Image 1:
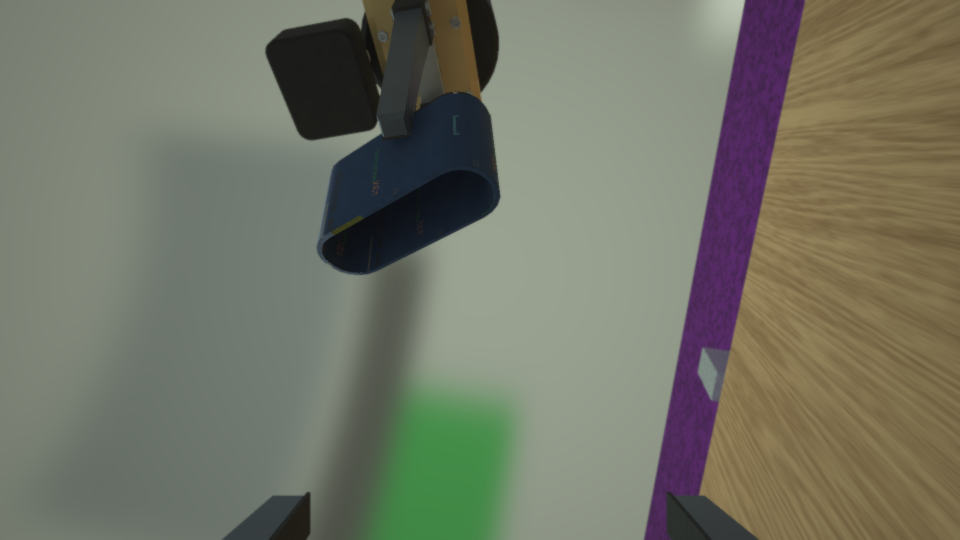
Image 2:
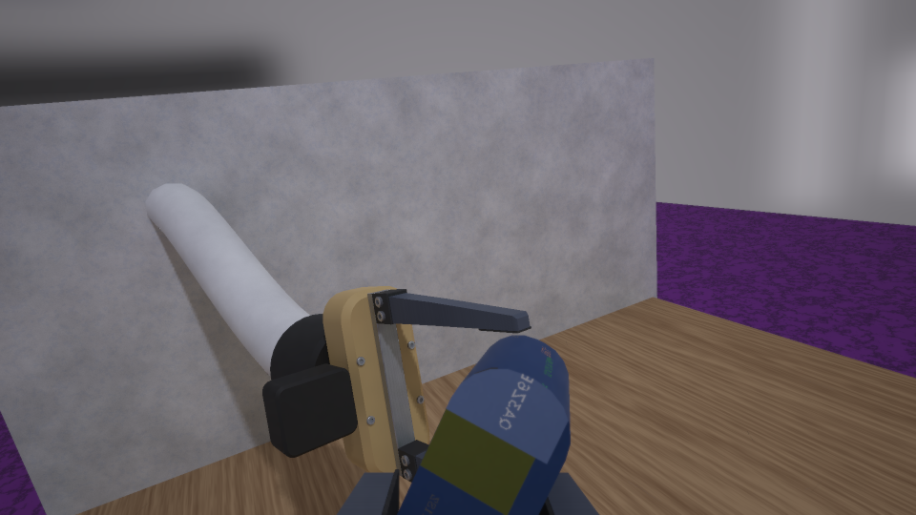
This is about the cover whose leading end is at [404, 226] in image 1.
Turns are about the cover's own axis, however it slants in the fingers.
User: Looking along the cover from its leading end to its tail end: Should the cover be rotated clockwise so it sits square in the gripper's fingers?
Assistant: yes
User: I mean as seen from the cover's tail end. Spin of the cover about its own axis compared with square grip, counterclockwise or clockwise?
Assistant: clockwise
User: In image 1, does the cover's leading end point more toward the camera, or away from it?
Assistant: toward
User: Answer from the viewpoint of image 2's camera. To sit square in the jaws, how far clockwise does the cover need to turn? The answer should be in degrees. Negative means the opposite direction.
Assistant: -24.7
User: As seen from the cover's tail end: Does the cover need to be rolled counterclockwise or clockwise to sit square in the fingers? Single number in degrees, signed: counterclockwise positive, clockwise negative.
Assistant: 24.7
